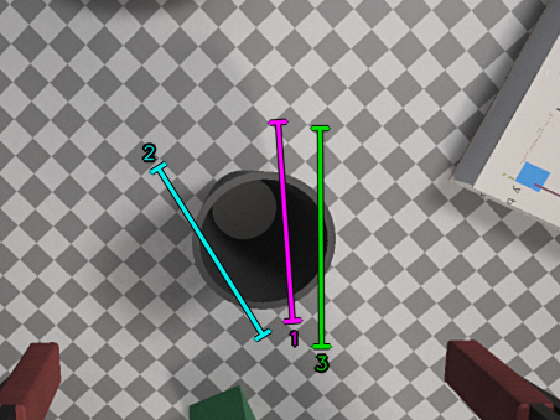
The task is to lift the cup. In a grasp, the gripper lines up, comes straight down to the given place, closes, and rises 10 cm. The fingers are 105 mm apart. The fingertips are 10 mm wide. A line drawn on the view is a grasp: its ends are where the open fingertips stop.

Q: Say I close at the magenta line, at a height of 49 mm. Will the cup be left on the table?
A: No
